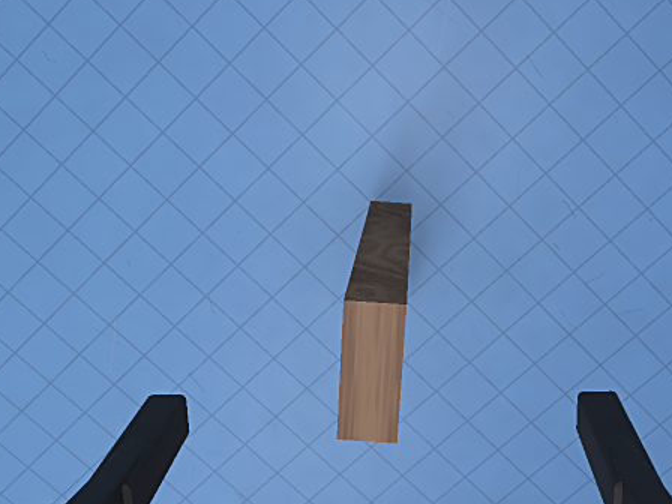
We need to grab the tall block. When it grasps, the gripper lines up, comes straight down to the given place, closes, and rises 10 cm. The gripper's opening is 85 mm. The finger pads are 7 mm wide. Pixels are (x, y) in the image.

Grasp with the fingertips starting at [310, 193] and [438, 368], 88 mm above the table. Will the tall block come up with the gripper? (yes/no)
no
